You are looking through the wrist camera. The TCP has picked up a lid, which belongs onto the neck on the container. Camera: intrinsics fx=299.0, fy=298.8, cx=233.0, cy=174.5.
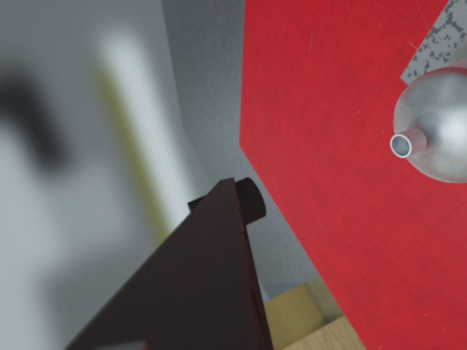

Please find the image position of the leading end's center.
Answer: (255,196)
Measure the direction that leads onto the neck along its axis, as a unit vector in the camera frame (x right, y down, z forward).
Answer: [0.91, -0.33, 0.26]
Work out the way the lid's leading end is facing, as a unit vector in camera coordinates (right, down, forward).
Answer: [0.90, -0.38, 0.24]
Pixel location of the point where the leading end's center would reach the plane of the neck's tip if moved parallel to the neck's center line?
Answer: (390,143)
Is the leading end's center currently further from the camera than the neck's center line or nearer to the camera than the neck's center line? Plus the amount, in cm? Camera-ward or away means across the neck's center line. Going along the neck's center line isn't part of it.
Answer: 0.54 cm further
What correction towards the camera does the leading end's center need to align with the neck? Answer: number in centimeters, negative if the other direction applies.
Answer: 0.54
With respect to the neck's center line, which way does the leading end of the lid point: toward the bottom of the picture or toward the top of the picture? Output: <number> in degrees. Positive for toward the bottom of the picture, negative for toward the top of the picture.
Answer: -2
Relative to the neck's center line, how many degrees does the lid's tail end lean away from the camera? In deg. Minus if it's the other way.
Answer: 1
